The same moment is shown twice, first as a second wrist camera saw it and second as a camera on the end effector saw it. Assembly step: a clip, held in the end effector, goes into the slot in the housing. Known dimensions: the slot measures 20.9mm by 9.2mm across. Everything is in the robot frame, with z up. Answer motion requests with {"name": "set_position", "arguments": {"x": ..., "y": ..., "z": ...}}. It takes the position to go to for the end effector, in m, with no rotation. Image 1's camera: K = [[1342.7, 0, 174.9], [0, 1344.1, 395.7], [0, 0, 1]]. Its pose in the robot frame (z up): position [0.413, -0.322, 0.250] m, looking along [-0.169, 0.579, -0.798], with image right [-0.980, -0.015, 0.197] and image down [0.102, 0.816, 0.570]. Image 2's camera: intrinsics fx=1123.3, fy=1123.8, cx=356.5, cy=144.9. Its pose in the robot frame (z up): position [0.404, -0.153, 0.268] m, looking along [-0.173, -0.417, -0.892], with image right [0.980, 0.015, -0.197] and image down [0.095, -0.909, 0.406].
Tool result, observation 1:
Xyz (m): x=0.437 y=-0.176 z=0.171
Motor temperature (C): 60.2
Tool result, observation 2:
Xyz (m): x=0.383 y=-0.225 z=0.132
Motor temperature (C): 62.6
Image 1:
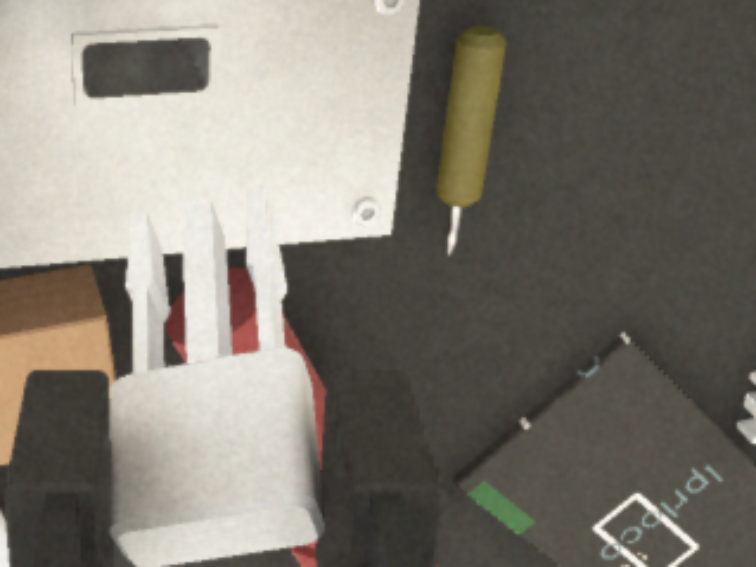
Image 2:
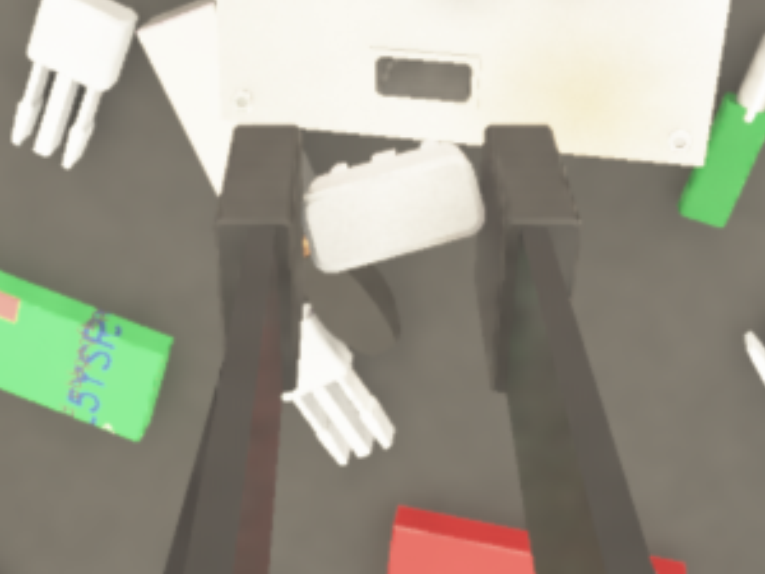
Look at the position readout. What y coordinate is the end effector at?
-0.225
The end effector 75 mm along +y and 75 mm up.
{"name": "set_position", "arguments": {"x": 0.383, "y": -0.150, "z": 0.207}}
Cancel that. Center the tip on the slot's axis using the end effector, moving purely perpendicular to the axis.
{"name": "set_position", "arguments": {"x": 0.382, "y": -0.226, "z": 0.132}}
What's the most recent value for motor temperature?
62.6 C
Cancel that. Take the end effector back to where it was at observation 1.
{"name": "set_position", "arguments": {"x": 0.437, "y": -0.176, "z": 0.171}}
